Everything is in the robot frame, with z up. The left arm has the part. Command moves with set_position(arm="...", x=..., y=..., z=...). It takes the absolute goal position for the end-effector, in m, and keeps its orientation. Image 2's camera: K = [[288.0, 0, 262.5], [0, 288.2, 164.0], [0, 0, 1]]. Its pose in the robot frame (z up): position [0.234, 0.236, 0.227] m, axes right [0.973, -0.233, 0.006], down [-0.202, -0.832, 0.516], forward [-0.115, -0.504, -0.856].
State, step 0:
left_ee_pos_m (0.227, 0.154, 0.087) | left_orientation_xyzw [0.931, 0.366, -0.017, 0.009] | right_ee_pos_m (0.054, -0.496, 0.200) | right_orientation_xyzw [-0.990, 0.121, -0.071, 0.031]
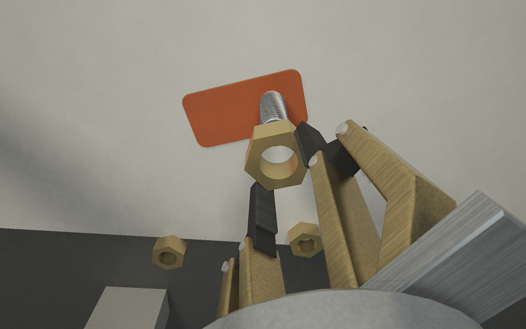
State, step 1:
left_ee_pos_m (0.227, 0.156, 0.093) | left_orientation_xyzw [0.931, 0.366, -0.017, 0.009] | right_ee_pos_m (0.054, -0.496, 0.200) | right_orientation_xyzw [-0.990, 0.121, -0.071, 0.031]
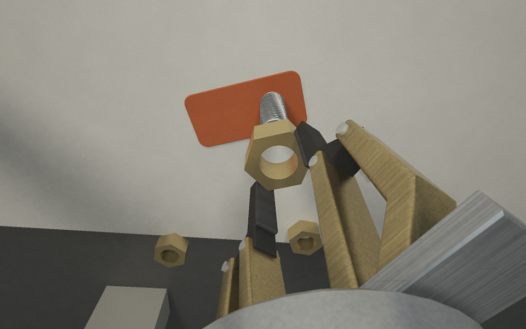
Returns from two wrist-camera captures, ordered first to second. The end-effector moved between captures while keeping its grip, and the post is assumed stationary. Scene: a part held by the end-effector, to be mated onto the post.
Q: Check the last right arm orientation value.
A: [-0.990, 0.121, -0.071, 0.031]
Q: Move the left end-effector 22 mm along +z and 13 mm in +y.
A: set_position(arm="left", x=0.227, y=0.169, z=0.115)
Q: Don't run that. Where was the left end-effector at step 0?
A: (0.227, 0.154, 0.087)
